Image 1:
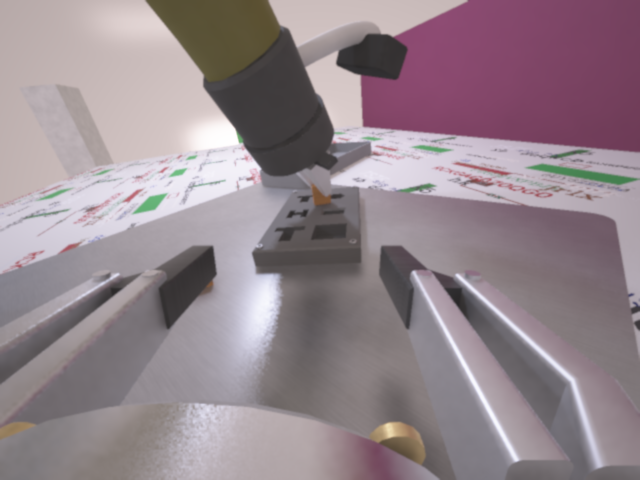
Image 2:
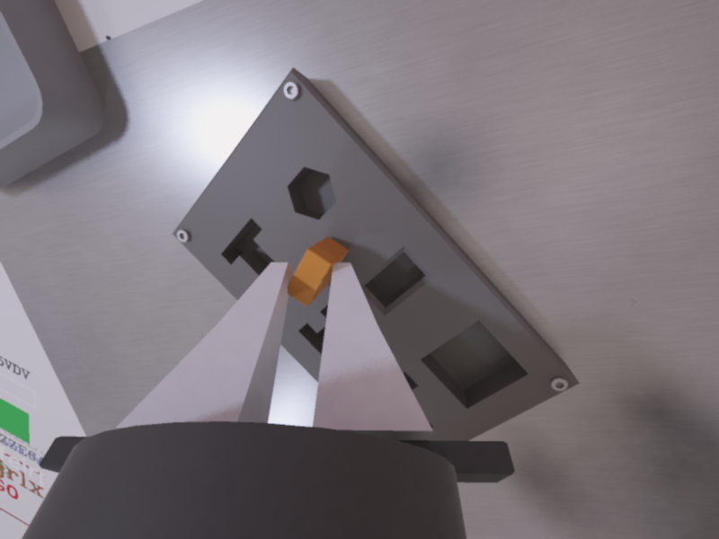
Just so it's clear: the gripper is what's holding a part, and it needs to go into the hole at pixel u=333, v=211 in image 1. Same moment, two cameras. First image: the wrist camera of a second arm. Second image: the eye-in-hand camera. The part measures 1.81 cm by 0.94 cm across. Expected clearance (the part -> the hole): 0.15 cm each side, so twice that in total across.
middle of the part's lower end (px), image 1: (322,203)
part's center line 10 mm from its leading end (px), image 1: (321,194)
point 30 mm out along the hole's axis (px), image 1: (330,181)
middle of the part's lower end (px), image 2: (327,261)
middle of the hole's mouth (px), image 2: (393,282)
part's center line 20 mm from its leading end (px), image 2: (308,277)
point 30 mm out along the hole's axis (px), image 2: (381,315)
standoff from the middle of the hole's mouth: 1 mm
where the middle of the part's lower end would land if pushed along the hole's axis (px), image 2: (328,261)
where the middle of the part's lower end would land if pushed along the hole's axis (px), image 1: (322,204)
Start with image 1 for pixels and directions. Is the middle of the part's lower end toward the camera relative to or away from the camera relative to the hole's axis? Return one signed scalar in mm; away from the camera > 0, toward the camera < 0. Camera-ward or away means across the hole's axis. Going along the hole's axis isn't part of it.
25
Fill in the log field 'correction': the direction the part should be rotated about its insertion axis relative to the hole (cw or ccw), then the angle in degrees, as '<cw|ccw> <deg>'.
cw 14
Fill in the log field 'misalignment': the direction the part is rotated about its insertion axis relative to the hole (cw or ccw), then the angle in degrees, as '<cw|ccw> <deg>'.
ccw 14
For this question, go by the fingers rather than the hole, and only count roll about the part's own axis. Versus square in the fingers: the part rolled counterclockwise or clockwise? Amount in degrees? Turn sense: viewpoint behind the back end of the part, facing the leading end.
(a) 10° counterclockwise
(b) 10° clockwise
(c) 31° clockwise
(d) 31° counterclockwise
c
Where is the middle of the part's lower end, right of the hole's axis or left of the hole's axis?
left
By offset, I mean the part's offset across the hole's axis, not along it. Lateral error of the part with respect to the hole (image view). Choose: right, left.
Left
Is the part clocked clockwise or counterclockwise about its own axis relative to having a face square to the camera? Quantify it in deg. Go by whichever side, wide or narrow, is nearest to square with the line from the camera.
Hard to tell from this view: probably between 0° and 28° counterclockwise. A closer look or another angle would help.
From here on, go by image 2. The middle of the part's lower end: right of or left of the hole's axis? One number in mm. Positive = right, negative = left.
-26
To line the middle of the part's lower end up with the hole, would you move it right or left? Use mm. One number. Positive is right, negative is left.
26
